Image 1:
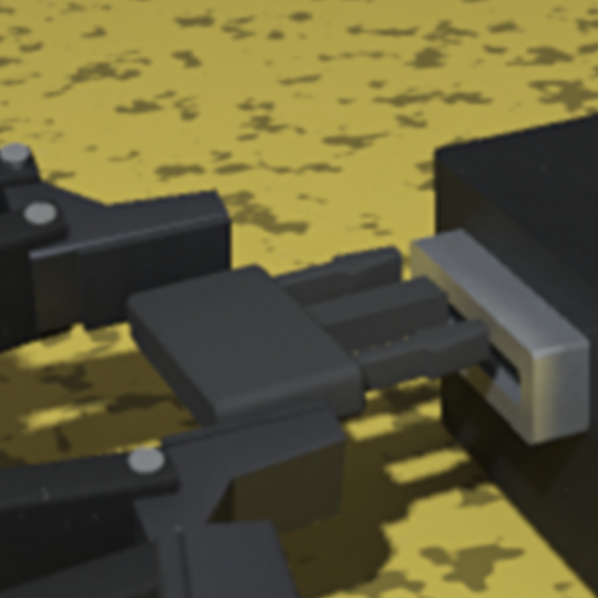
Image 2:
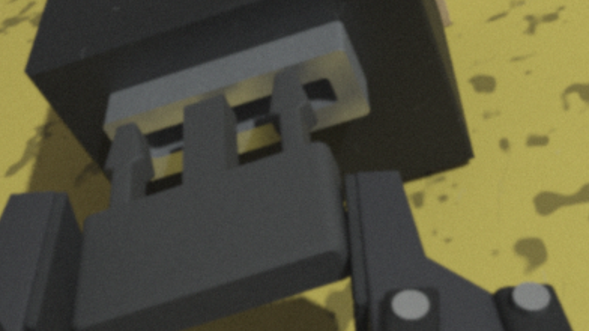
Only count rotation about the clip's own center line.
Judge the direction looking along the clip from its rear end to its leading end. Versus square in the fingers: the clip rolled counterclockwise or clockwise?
counterclockwise
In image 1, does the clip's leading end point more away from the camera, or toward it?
away
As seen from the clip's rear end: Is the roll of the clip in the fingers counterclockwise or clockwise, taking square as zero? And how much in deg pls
16 deg counterclockwise
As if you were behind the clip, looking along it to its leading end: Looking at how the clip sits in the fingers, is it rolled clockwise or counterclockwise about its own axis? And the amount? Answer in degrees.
16 deg counterclockwise
